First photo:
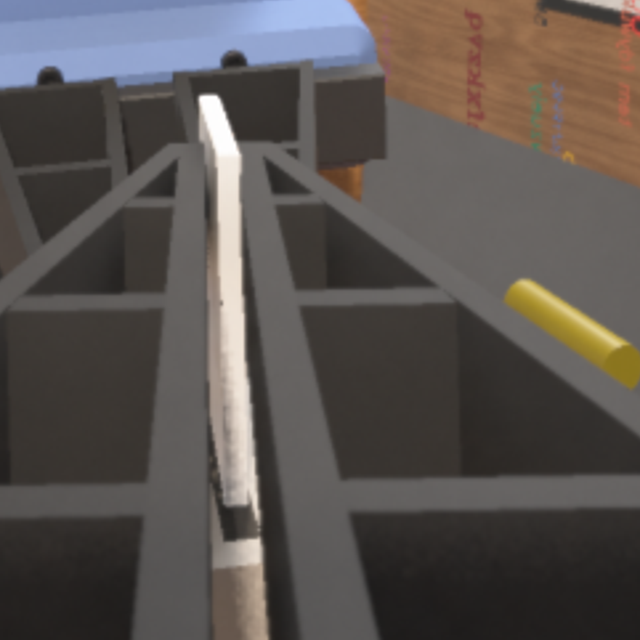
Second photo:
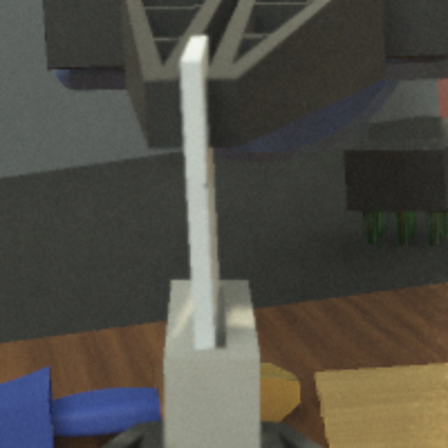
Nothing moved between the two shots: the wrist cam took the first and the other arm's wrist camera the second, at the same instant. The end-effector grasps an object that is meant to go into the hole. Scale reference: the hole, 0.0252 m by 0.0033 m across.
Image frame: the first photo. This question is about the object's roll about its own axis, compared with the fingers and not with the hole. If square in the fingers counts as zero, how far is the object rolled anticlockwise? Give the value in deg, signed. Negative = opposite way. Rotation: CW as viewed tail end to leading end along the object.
4
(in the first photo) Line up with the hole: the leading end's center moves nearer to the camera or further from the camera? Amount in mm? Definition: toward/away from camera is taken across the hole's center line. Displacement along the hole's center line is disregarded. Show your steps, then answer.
The first photo: leading end at (225, 443), hole at (224, 462)
The second photo: leading end at (208, 313), hole at (210, 314)
Let g be the gap along the axis, d the offset away from the first photo's camera, and s the offset to the right in the first photo
s ≈ 0.2 mm
In the first photo it looks 1.7 mm out along the axis: 0.87 g + 0.49 d = 1.7
In the second photo it looks 0.2 mm out along the axis: 0.96 g - 0.29 d + 0.02 s = 0.2
Solving: g = 0.8 mm, d = 2.0 mm
Answer: Nearer, 2.0 mm
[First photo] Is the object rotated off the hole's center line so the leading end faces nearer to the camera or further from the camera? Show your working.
If it were straight, the object would be seen about 61° from end-on
It's seen about 64° from end-on
Its tail end leans 64 - 61 = 3° further from the camera, so its leading end points nearer to the camera
Answer: Nearer
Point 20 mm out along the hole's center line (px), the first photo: (211, 263)
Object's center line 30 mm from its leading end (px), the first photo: (217, 142)
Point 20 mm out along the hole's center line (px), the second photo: (211, 152)
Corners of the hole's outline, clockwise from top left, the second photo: (197, 287), (222, 287), (226, 348), (196, 348)
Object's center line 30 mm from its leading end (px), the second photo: (196, 64)
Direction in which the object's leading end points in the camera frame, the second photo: [0.05, 0.98, 0.18]
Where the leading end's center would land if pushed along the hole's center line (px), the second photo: (208, 319)
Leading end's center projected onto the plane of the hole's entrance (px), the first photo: (225, 451)
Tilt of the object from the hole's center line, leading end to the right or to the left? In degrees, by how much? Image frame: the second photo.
Right, 3°
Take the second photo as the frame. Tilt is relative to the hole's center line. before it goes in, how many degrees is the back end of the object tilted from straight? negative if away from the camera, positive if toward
+3°
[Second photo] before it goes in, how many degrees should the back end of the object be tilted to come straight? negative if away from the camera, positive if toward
-3°
